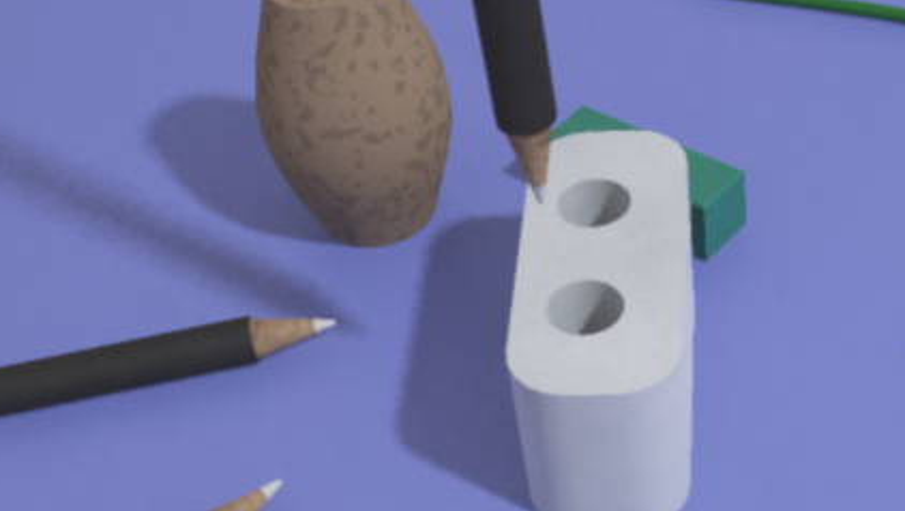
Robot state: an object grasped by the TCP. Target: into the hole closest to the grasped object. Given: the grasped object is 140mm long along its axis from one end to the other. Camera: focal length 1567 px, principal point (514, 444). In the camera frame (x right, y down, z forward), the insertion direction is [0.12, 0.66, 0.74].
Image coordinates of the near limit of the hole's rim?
(588, 335)
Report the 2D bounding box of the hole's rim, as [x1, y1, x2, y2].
[545, 280, 624, 335]
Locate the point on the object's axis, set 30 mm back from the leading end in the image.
(515, 53)
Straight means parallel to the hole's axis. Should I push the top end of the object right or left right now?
Right
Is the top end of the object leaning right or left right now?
Left
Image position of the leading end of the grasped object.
(541, 202)
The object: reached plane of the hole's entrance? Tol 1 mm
no
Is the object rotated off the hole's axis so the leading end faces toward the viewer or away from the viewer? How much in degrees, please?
toward, 2°
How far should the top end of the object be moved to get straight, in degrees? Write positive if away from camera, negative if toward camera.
-2°
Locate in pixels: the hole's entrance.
(585, 307)
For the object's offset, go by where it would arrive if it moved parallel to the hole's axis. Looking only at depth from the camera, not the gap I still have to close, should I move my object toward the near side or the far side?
Toward the near side.
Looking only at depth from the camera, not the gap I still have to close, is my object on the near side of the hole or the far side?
It's on the far side.
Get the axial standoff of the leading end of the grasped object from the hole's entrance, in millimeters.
22.0 mm
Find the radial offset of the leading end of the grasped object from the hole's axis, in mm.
6.8 mm
